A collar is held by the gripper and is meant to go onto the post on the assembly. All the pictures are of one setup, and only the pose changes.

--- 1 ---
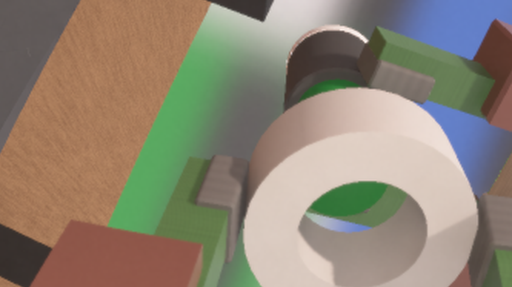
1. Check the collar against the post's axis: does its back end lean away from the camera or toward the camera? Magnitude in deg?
1° away
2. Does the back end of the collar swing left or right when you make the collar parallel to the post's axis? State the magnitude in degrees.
2° left
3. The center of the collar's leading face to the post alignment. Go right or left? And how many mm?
2.1 mm left
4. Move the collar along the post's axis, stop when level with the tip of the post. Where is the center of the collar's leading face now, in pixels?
(351, 176)
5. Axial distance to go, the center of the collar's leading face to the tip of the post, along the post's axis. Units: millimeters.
3.0 mm

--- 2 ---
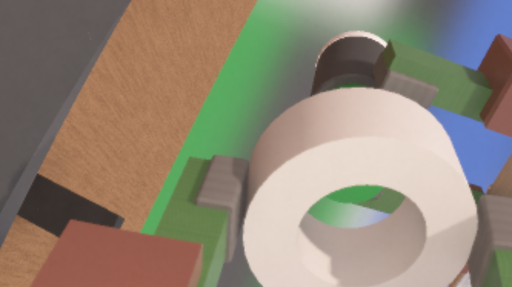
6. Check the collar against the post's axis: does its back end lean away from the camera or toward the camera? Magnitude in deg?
1° away
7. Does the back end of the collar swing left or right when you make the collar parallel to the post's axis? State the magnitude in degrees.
7° left
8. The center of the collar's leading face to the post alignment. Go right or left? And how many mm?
1.1 mm left
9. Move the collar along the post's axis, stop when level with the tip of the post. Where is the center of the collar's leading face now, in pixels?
(357, 121)
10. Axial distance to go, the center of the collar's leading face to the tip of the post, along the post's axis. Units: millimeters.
25.6 mm

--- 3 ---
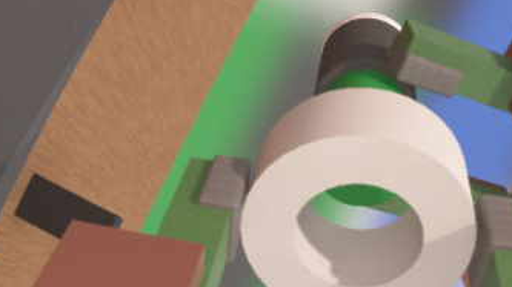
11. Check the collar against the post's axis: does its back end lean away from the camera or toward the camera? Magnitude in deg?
0°
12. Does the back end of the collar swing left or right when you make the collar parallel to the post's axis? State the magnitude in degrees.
0°
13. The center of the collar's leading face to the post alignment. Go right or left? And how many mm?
0.0 mm
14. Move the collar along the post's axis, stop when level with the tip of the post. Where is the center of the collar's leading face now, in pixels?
(361, 167)
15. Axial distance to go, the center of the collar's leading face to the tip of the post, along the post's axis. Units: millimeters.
5.9 mm
